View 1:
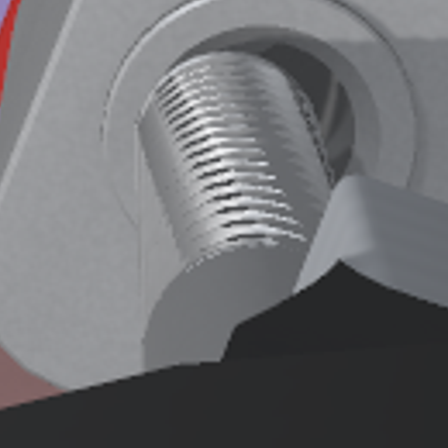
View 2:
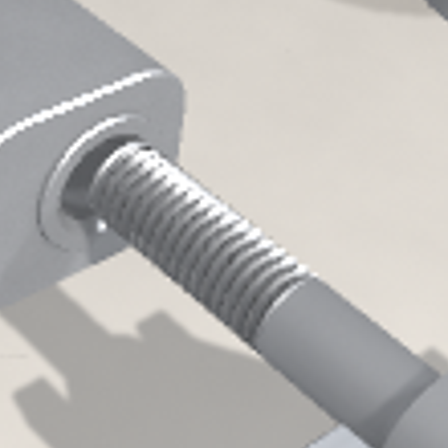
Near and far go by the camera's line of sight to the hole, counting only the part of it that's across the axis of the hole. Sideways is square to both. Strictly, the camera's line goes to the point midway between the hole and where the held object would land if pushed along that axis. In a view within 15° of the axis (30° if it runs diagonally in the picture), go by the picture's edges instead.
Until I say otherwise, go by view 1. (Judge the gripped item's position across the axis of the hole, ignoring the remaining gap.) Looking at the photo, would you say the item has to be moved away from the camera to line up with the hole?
Yes
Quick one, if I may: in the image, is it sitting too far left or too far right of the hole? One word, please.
left
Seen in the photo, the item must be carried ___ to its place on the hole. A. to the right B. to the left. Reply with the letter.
A
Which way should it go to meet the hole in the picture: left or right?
Right
